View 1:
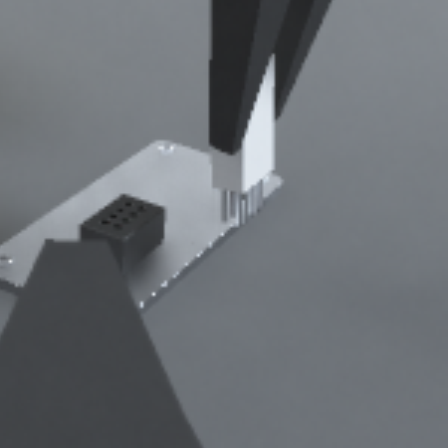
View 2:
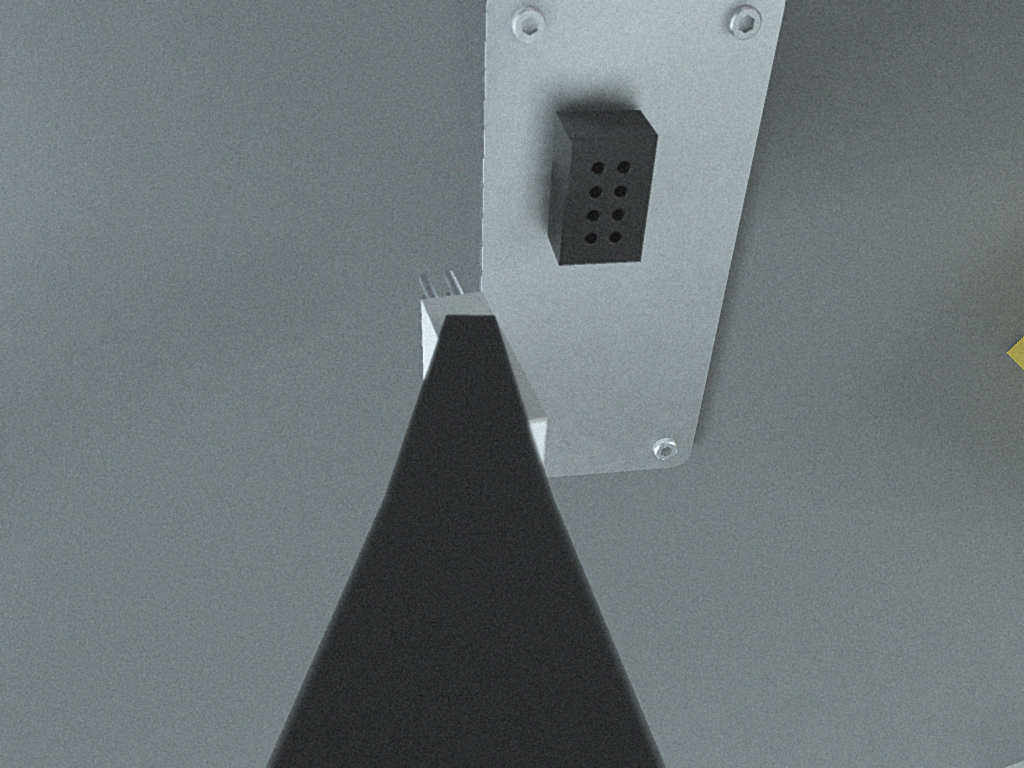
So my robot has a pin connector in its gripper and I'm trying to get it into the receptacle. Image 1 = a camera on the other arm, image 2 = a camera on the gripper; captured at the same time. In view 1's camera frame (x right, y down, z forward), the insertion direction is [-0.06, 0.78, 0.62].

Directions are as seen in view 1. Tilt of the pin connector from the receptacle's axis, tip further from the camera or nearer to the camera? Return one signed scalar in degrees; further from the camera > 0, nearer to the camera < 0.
-4
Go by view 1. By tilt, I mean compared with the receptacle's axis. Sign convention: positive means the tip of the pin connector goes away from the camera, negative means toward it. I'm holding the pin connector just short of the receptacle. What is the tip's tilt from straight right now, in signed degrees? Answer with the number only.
-4
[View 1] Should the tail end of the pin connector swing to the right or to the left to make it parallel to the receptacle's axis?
Right
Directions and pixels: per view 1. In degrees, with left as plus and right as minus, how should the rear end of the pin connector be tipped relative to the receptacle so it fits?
-8°
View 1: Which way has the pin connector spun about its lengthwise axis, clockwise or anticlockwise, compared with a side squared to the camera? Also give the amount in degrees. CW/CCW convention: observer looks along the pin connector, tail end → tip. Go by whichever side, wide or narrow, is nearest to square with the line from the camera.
Clockwise, 26°
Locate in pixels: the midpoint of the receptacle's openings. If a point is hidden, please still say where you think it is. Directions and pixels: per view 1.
(123, 215)
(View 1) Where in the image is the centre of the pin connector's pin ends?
(242, 214)
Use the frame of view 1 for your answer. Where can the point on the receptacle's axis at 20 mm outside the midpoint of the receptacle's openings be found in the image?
(128, 134)
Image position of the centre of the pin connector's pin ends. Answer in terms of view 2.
(436, 308)
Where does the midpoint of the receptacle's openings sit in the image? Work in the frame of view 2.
(607, 204)
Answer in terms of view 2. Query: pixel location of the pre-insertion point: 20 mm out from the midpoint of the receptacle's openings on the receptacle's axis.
(646, 280)
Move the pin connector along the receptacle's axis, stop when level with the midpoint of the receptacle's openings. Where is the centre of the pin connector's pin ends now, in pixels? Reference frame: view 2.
(435, 300)
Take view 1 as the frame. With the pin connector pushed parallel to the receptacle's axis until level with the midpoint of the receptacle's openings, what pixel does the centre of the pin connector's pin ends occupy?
(241, 222)
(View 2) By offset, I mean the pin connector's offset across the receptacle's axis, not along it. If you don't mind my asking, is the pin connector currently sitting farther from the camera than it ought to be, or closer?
farther
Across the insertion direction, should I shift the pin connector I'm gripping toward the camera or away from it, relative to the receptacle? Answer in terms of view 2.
I should shift it toward the camera.
